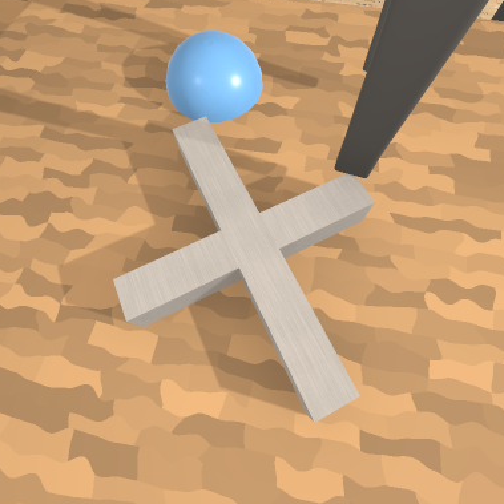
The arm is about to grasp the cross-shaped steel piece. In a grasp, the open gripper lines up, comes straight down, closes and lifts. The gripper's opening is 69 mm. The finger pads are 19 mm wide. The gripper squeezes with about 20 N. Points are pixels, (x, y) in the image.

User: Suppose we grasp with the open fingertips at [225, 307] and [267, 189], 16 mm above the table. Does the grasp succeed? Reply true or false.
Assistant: true
